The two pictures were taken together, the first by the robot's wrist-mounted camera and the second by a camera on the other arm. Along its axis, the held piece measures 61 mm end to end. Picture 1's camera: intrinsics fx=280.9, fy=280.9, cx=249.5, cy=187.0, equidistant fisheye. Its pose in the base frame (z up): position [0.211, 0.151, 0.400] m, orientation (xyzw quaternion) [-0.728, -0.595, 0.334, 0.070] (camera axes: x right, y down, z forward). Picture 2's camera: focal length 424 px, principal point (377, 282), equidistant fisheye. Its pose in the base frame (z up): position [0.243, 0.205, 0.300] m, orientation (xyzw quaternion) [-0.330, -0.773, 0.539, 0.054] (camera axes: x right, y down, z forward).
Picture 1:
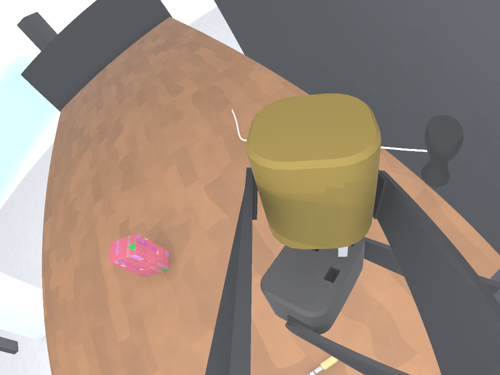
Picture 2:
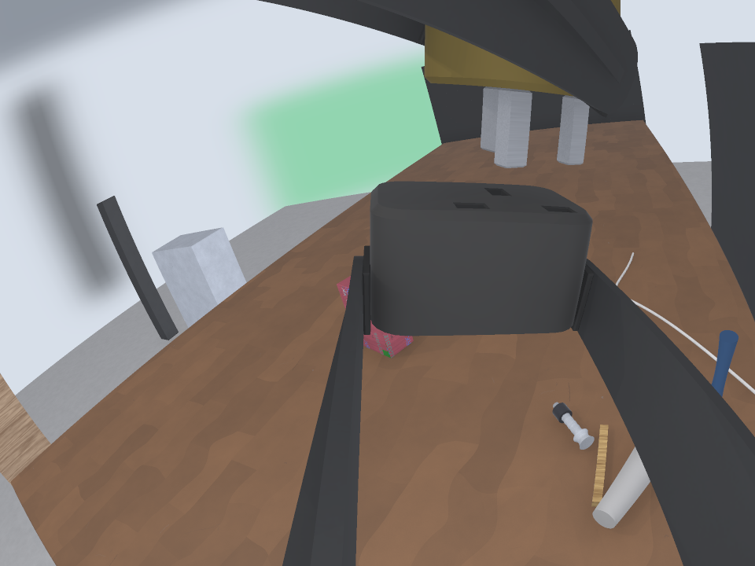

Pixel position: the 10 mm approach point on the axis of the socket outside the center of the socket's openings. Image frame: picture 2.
(508, 159)
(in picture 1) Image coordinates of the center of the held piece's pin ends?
(321, 232)
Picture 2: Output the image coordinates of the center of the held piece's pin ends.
(514, 156)
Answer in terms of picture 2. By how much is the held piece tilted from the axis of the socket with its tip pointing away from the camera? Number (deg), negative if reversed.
3
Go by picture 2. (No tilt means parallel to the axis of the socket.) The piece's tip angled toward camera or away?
away
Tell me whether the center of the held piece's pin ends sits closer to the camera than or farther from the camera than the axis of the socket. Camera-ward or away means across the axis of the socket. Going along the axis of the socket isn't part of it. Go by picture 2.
Farther
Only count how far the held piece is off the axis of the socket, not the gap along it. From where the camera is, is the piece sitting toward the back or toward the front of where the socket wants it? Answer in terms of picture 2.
back
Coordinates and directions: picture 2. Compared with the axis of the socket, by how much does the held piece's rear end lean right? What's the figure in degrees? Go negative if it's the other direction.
1
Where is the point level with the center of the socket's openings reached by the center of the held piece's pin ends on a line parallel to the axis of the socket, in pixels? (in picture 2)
(511, 196)
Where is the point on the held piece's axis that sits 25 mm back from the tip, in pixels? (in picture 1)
(319, 196)
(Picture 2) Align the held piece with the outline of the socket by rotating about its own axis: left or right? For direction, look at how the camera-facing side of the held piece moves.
Left
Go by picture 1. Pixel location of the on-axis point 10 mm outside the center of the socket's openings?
(323, 238)
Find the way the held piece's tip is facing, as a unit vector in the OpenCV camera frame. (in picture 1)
[0.23, 0.70, 0.68]
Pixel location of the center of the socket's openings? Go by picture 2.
(505, 197)
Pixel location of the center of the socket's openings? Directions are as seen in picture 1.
(325, 249)
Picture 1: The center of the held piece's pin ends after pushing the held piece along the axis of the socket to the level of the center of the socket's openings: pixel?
(323, 244)
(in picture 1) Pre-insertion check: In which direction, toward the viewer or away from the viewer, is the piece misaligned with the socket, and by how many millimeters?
Away from the viewer, 3.3 mm
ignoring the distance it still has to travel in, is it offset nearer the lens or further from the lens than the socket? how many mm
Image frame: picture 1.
further from the lens, 3.3 mm
